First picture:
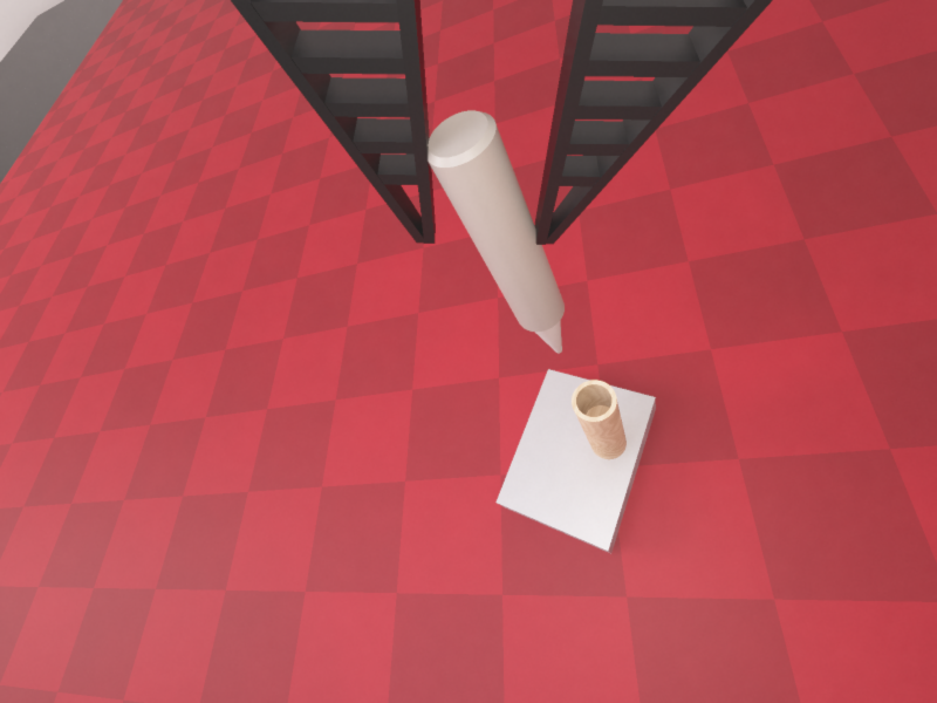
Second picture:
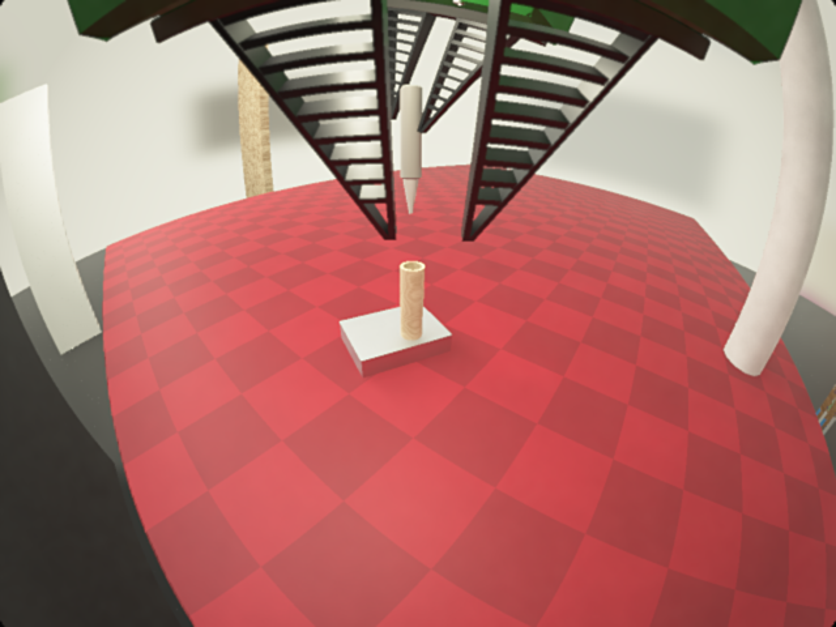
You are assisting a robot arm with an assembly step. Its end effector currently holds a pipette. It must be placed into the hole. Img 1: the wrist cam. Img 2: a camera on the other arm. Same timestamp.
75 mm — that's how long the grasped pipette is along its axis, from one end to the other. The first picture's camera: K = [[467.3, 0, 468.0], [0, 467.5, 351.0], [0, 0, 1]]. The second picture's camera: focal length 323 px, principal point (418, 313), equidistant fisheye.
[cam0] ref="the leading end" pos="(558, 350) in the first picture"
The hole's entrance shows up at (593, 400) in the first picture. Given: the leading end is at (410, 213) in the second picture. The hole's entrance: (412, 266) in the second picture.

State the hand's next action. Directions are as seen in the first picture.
Shift the pipette 4.4 mm to the right and 5.5 mm nearer to the camera. Then push it straight in.
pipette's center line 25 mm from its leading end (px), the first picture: (537, 303)
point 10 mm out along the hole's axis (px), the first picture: (589, 389)
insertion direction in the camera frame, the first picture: [0.35, 0.44, 0.83]
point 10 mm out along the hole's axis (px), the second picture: (412, 250)
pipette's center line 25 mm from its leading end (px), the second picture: (411, 171)
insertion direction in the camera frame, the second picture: [-0.02, 0.85, 0.52]
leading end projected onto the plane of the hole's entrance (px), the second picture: (410, 261)
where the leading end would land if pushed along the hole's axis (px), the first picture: (575, 390)
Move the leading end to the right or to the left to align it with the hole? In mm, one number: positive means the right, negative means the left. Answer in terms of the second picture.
1.5
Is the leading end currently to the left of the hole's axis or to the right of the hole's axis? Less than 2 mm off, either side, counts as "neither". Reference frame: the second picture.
neither
